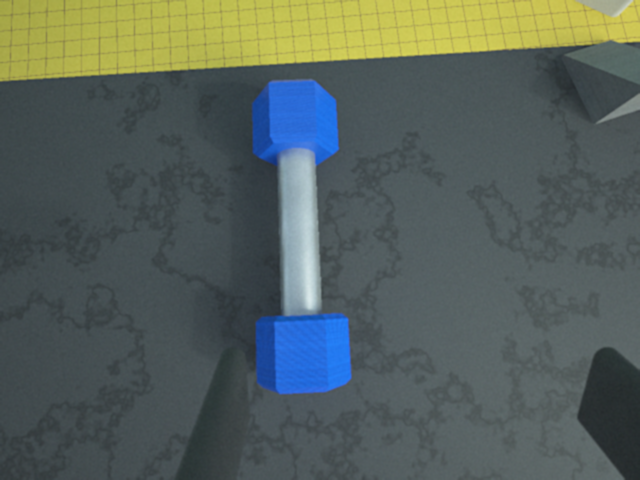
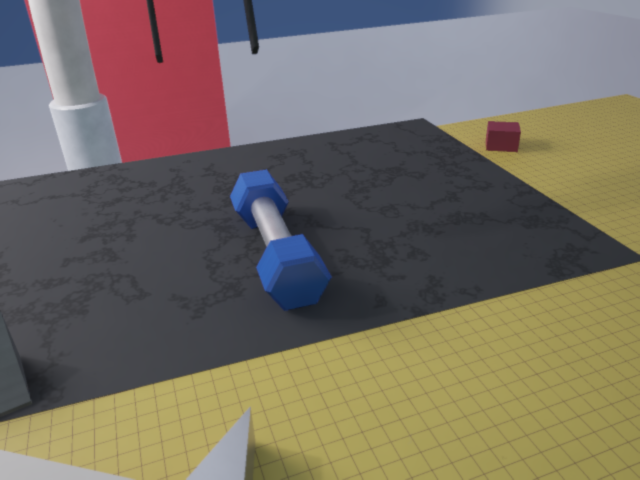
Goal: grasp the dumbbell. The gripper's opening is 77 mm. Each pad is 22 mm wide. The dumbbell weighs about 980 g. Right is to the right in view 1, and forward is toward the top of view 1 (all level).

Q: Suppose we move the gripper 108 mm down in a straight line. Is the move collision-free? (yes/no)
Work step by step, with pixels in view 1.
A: Path of the gripper's tip: [416, 386] to [364, 347]
Height above the table: 171 mm to 63 mm
Nothing is in the way.
Answer: yes
